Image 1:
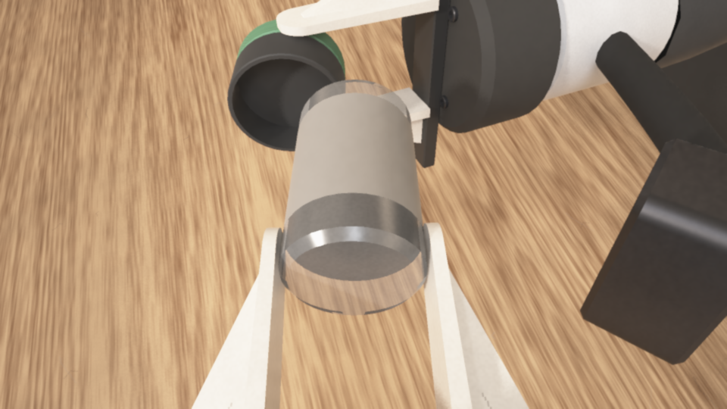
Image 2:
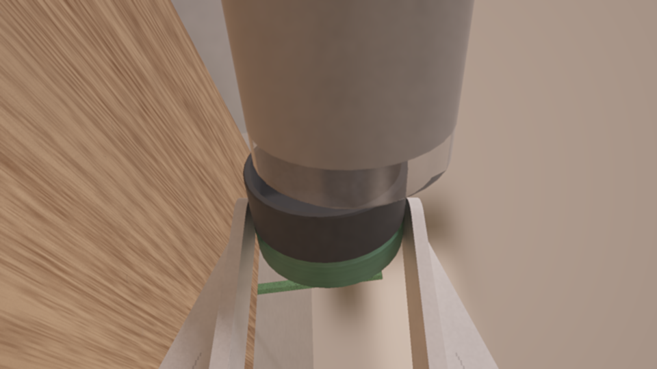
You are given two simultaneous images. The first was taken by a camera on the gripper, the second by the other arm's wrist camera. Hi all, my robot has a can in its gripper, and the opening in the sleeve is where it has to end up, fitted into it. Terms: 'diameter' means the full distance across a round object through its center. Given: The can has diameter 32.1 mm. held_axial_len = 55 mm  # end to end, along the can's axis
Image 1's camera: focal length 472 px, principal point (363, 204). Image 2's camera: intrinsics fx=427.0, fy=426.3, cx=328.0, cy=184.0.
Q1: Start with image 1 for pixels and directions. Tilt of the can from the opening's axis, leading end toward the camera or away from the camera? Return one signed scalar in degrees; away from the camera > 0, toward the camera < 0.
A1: 0
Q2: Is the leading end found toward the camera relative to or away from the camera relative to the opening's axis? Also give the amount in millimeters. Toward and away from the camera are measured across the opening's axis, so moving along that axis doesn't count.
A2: toward, 8 mm
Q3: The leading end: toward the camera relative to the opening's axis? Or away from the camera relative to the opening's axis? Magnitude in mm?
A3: toward, 8 mm
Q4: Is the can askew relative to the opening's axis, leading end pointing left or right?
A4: right
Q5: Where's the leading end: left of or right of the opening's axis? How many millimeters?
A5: right, 21 mm
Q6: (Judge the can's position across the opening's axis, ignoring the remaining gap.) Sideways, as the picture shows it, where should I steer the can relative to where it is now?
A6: Further left
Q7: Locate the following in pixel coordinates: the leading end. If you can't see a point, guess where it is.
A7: (355, 123)
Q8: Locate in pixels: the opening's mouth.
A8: (287, 107)
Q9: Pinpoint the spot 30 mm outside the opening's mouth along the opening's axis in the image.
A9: (279, 170)
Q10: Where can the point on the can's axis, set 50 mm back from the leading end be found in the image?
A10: (353, 264)
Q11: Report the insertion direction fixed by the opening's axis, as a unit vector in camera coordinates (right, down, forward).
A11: [-0.04, -0.73, 0.68]
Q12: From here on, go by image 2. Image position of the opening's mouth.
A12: (324, 161)
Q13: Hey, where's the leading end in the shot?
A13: (351, 154)
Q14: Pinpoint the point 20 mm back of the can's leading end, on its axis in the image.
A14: (347, 32)
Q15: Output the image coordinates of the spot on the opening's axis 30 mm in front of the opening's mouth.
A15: (315, 32)
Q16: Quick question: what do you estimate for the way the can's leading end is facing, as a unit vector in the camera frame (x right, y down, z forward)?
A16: [0.05, 0.79, 0.60]
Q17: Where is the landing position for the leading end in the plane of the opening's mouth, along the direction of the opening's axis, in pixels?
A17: (353, 227)
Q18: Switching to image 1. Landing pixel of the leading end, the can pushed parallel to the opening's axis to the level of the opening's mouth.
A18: (354, 89)
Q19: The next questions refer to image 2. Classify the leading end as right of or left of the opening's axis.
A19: right
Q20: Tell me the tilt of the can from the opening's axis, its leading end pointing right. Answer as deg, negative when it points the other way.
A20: 0
